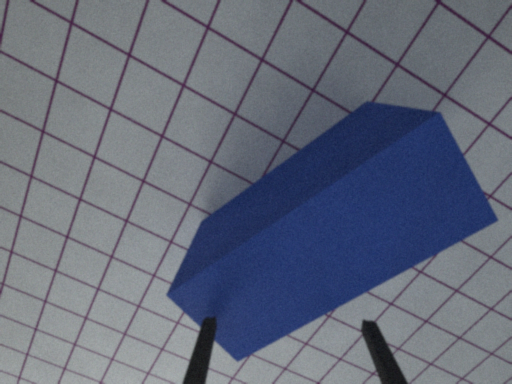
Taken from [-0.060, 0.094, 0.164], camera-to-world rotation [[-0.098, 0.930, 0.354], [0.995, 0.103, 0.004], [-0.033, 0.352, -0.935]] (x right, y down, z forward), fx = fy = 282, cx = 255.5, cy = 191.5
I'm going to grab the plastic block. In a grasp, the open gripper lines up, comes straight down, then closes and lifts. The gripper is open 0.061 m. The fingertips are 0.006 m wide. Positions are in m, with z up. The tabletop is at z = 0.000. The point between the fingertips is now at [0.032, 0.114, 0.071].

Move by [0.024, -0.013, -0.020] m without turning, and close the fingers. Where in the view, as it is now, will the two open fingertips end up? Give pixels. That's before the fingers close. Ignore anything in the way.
[195, 324] and [313, 327]

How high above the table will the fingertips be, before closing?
0.051 m

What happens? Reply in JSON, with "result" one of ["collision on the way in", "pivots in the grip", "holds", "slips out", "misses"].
{"result": "slips out"}

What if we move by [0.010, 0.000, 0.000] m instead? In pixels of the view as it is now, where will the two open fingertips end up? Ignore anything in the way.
[215, 339] and [355, 342]
